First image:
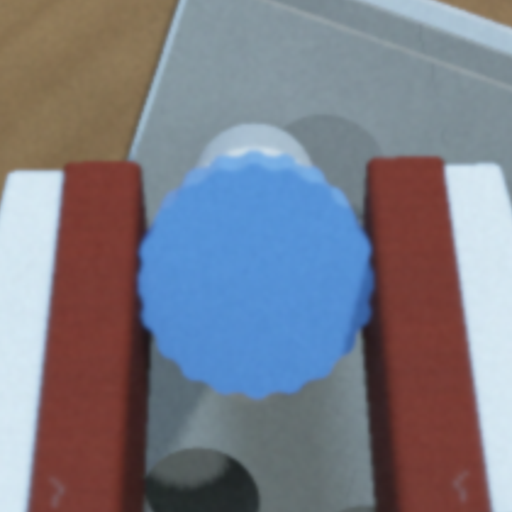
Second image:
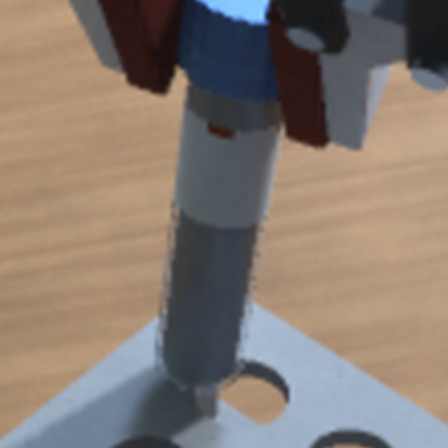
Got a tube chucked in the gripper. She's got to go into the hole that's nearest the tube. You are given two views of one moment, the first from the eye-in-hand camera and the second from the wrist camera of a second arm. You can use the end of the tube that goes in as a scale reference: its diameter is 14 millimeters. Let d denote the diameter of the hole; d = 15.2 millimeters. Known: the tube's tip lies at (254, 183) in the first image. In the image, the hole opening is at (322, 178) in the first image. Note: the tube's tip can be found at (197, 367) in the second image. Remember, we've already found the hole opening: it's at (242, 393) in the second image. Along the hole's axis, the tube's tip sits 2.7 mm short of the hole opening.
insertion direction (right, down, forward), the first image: [0.06, -0.32, 0.95]
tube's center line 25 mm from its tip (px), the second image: (217, 228)
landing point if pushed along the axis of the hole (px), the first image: (255, 177)
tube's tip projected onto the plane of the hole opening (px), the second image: (196, 379)

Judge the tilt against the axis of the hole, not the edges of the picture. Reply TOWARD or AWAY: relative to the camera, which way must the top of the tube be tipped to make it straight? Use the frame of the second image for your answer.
TOWARD

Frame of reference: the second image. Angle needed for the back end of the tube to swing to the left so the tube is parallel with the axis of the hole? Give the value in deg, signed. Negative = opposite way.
6

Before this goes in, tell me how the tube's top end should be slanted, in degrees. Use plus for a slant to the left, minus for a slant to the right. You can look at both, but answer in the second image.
+6°

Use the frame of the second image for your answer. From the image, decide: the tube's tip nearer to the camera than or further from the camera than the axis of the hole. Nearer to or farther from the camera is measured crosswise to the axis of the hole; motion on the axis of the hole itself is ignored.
further
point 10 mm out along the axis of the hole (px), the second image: (244, 346)

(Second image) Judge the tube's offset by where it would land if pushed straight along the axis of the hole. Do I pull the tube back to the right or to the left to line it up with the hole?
right

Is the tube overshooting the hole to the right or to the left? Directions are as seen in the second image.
left

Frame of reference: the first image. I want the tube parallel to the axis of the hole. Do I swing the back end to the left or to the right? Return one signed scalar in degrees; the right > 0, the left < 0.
-2

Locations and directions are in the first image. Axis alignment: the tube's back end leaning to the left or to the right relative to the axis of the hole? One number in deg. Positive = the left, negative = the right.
-2
